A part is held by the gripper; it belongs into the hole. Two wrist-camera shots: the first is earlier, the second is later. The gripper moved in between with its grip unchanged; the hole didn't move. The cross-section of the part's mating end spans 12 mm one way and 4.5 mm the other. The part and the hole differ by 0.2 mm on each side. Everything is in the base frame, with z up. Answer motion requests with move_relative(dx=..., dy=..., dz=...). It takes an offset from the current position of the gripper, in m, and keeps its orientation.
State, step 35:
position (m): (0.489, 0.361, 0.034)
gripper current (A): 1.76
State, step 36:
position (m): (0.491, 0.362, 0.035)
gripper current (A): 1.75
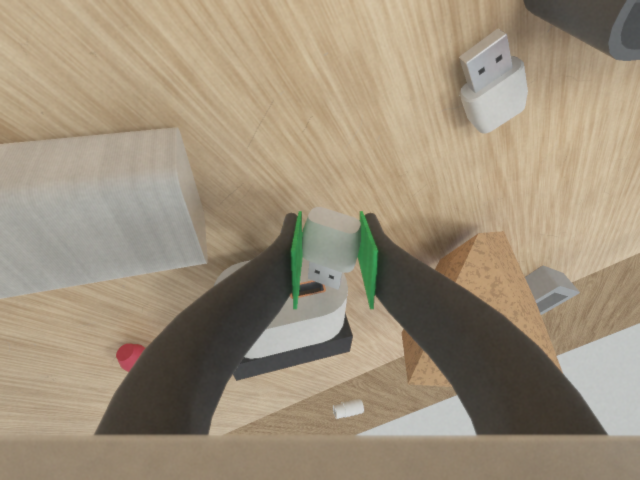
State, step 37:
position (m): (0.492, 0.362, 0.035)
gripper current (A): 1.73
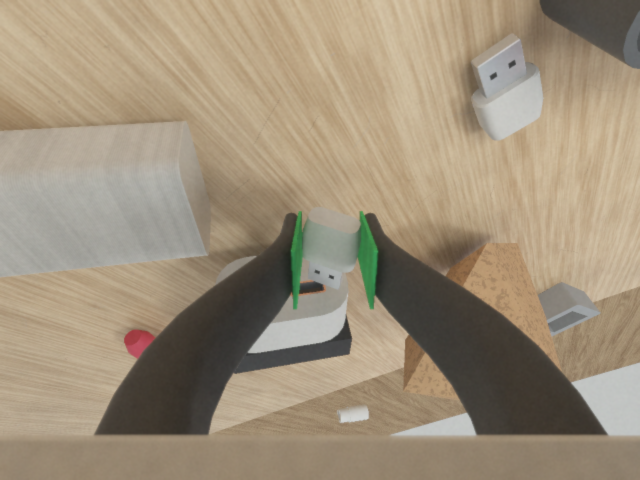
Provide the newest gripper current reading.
1.73 A

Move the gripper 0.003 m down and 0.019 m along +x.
move_relative(dx=0.019, dy=0.000, dz=-0.003)
